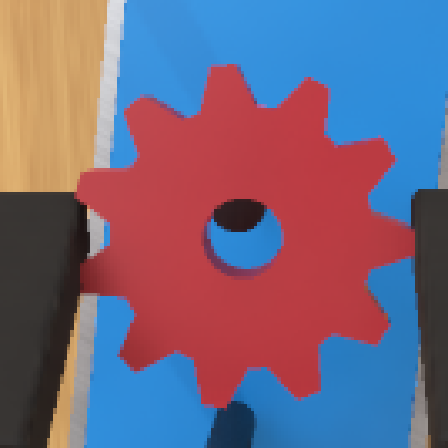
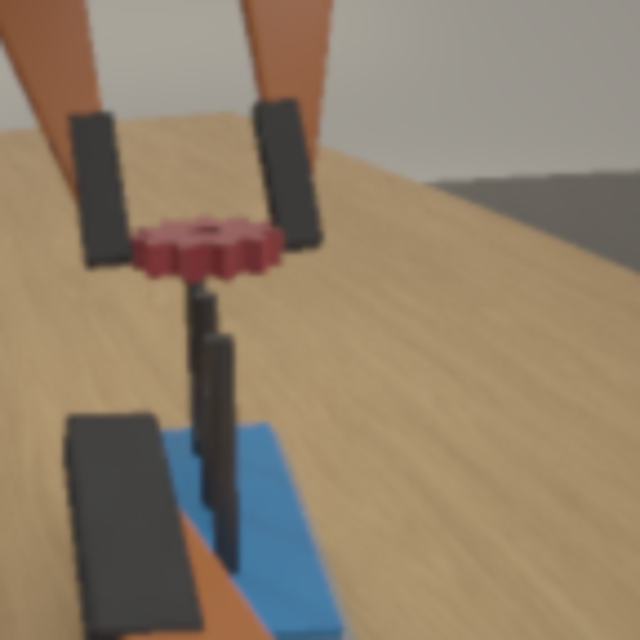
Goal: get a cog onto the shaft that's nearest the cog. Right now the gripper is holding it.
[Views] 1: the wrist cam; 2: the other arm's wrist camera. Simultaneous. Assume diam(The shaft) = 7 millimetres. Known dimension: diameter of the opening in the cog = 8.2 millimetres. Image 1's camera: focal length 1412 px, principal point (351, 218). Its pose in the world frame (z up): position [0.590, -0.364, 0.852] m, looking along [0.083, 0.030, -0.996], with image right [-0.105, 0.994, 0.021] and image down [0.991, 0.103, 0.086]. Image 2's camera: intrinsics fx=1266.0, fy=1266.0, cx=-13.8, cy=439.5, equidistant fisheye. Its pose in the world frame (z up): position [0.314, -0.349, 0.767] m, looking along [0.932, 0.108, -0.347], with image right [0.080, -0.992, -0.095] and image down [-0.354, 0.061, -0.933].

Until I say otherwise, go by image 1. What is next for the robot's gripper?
Shift the cog 2.0 mm left and 1.6 mm up in the image. Then push it straight on.
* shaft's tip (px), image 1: (237, 204)
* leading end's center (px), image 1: (246, 230)
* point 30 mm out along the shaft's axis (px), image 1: (220, 227)
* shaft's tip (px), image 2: (219, 336)
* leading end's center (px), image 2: (207, 264)
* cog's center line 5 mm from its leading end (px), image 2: (206, 244)
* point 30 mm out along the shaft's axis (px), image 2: (213, 212)
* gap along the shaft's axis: 17.3 mm
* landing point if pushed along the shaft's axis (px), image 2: (210, 335)
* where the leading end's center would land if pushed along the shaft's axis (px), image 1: (254, 217)
